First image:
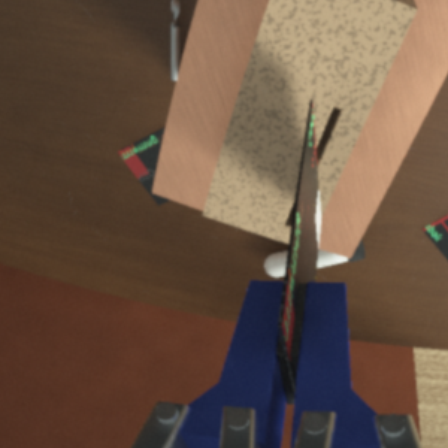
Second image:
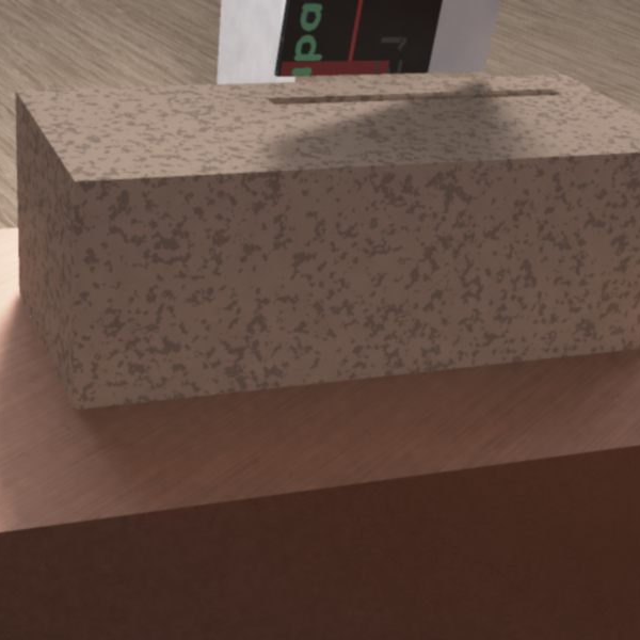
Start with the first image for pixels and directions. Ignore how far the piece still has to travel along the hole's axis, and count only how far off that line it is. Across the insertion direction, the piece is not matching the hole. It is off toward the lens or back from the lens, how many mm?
Toward the lens, 7 mm.
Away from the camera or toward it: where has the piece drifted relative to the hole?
Toward it
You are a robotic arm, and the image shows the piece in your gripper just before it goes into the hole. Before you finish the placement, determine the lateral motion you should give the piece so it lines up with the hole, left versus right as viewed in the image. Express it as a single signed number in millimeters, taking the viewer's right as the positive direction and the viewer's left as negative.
-2 mm
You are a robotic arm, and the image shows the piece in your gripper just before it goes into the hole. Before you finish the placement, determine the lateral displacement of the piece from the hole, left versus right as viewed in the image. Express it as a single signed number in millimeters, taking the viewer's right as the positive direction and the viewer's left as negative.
+2 mm
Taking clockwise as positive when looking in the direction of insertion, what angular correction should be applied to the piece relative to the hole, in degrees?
22°
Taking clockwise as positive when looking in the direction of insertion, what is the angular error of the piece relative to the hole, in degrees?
-22°
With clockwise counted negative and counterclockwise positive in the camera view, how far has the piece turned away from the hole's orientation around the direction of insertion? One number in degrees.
+22°
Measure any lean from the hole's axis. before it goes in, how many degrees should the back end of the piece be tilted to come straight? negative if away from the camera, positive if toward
+6°
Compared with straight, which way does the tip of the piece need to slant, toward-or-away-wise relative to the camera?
Away from the camera
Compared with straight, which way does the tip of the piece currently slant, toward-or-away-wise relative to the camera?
Toward the camera
